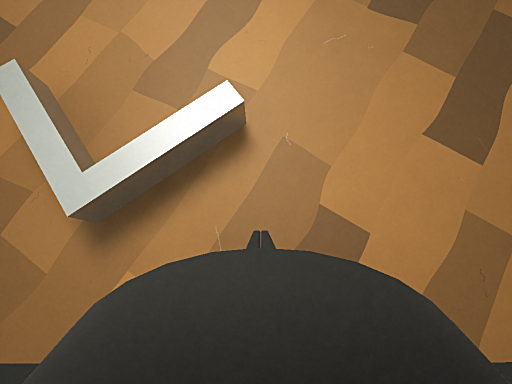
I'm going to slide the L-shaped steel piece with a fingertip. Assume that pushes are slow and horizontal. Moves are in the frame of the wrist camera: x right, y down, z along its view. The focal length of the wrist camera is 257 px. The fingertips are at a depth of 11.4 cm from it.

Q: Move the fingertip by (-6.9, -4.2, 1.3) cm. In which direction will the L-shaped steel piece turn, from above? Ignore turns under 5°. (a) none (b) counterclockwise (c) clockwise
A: a

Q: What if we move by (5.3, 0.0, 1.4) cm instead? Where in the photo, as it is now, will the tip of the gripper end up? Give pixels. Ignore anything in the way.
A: (366, 236)
